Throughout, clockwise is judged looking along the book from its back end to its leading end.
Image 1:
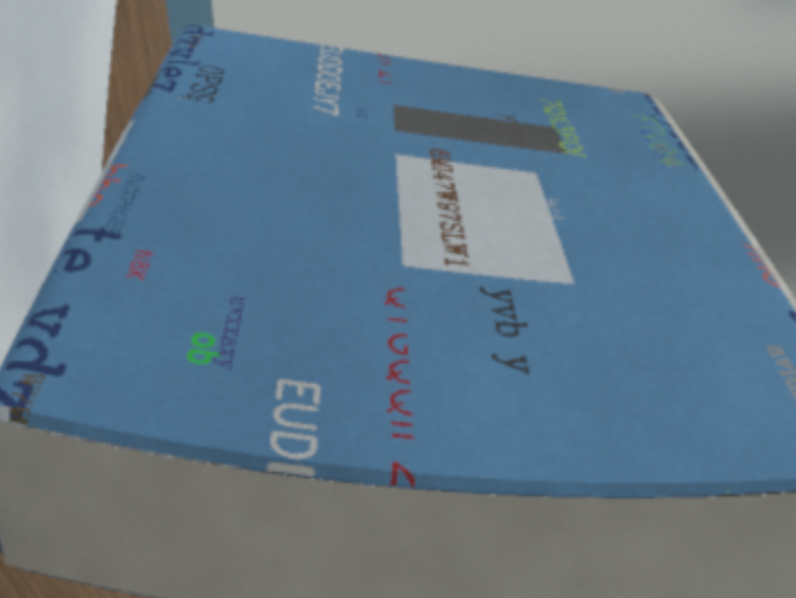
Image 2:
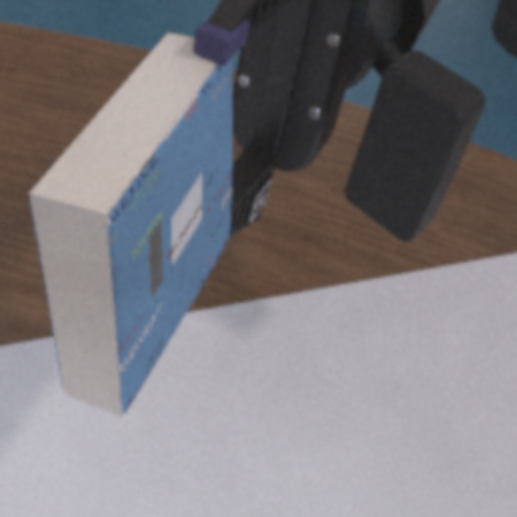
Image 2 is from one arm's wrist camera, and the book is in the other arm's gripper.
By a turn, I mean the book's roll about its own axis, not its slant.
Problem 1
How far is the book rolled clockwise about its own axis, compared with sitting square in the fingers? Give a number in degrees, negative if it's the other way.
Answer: 9
